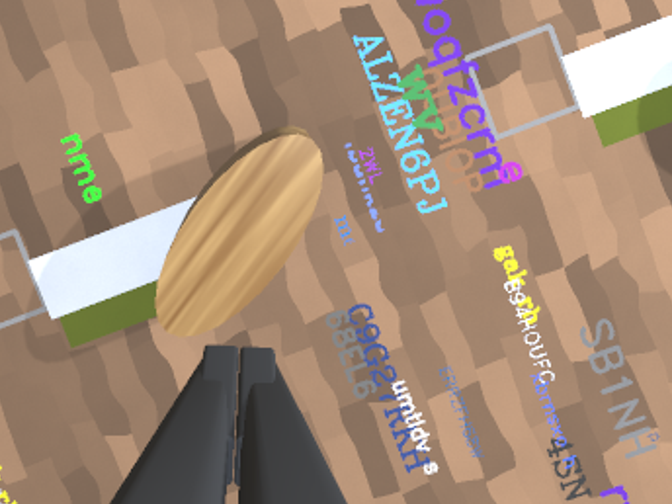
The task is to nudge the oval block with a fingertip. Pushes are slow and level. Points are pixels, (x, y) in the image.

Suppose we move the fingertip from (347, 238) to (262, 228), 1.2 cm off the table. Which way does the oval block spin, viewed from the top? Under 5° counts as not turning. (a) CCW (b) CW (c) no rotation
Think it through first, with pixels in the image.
In the image, it goes mostly left.
The center of mass is at (239, 225).
The push's line passes through the center of mass.
Pushing left, through the center of mass, slides it with almost no turn.
Answer: c
